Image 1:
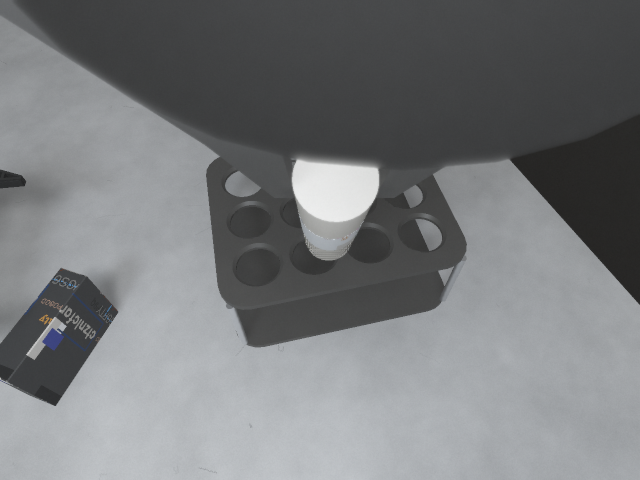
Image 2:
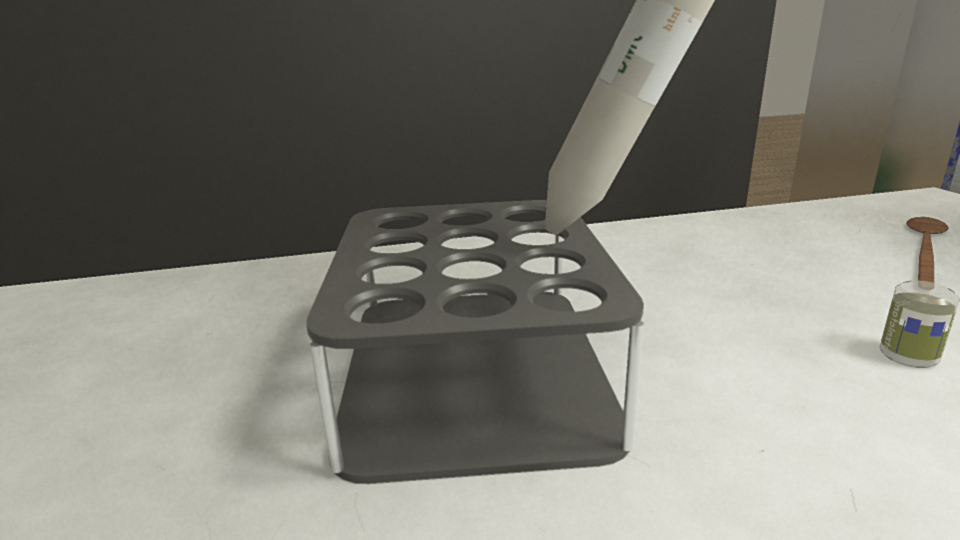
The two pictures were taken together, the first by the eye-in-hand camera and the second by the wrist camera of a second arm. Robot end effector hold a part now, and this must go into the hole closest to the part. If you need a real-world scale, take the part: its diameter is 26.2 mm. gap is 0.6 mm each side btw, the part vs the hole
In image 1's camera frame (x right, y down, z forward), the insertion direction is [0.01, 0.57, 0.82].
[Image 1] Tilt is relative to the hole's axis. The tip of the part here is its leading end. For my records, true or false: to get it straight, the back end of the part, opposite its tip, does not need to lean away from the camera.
False
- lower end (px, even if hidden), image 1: (327, 243)
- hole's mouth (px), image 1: (314, 253)
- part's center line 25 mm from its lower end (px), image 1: (328, 236)
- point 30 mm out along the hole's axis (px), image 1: (313, 224)
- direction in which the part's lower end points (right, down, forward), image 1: [0.00, 0.16, 0.99]
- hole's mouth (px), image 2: (550, 260)
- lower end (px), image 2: (551, 230)
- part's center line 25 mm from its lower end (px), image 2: (577, 182)
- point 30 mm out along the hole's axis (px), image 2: (551, 195)
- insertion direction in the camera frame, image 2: [0.03, 0.92, 0.39]
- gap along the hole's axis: 11 mm
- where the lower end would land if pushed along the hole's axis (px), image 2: (551, 253)
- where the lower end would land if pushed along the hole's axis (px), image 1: (327, 252)

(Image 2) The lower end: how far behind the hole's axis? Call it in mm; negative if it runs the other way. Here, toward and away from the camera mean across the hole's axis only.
+8

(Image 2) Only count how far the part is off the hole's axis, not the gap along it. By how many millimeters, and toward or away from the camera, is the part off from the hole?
8 mm away from the camera.
